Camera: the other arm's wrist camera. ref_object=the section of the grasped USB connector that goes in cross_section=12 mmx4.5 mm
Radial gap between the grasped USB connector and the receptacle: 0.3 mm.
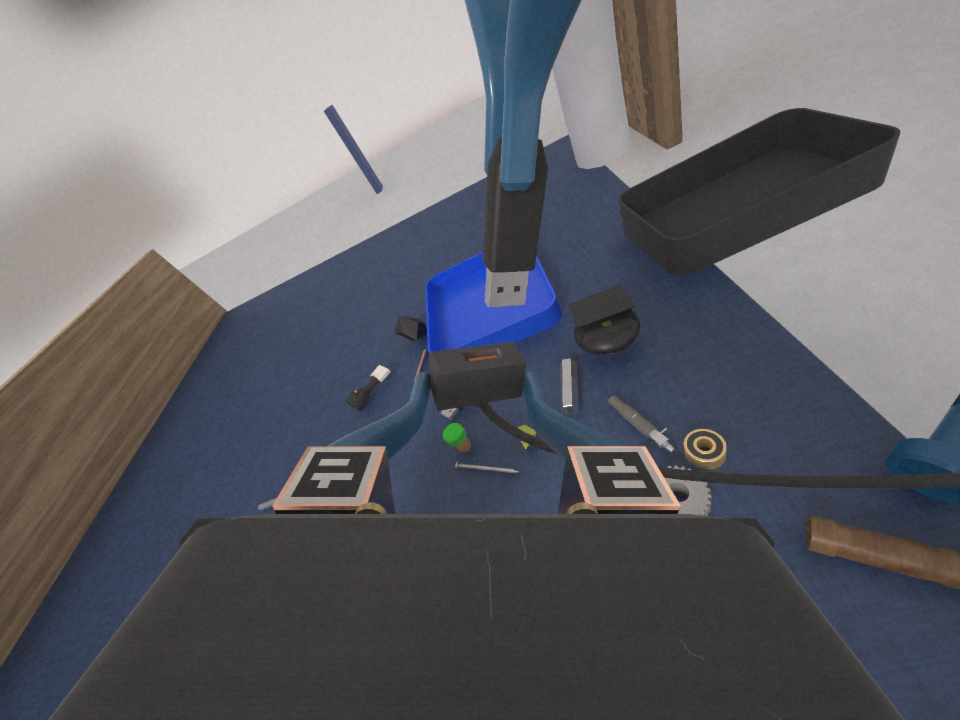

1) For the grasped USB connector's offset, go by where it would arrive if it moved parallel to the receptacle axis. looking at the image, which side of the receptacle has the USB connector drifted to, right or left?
right

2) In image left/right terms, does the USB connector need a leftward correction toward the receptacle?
Yes

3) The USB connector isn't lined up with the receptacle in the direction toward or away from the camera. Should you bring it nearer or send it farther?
Nearer

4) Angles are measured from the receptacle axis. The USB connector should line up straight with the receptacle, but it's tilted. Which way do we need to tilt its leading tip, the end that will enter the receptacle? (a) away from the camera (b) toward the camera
a

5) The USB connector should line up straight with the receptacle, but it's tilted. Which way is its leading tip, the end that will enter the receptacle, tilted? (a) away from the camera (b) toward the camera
b

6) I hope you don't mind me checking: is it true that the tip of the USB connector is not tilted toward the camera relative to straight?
No
